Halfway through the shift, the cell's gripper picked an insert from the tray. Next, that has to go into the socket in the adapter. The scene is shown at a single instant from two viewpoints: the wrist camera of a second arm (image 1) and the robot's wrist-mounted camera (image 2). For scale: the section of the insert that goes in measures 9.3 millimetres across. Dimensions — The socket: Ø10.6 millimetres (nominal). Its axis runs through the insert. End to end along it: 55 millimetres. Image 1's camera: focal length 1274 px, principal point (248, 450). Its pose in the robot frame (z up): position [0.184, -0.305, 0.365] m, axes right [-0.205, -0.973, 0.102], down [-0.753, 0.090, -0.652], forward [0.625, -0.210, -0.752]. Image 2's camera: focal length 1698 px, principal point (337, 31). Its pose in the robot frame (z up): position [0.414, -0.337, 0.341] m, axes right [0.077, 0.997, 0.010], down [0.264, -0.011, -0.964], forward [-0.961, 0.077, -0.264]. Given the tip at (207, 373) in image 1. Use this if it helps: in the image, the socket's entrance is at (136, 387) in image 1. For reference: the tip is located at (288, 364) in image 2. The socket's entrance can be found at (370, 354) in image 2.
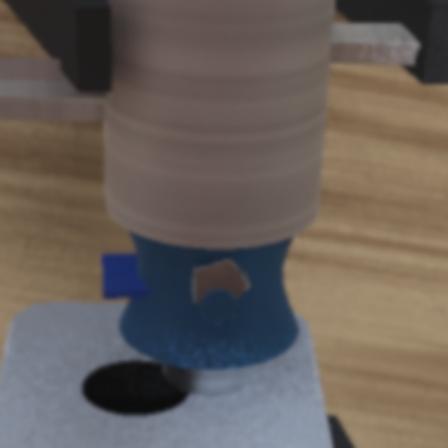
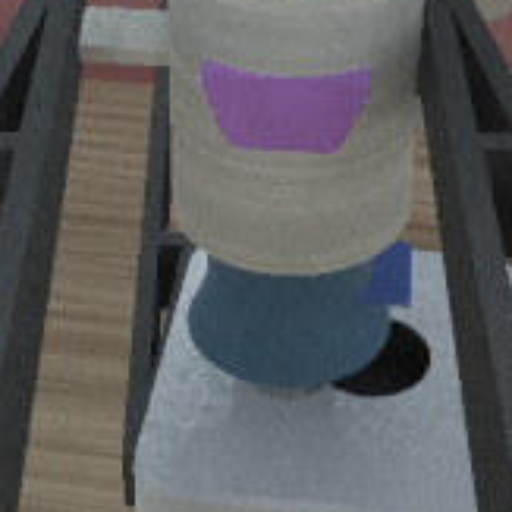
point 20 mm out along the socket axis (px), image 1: (134, 201)
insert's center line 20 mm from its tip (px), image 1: (213, 190)
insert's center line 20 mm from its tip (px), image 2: (291, 187)
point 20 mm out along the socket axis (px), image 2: (379, 178)
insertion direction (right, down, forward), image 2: [-0.03, 0.86, 0.52]
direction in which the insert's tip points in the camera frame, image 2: [-0.03, 0.86, 0.52]
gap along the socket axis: 0.1 mm
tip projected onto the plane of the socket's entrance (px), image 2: (288, 366)
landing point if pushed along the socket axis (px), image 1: (207, 375)
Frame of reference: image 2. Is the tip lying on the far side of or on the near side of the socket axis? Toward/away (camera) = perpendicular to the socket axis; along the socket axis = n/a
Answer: near side
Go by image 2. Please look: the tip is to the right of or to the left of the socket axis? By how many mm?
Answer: 7.5 mm left
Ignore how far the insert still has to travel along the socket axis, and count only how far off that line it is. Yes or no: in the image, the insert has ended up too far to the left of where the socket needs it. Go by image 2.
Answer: Yes
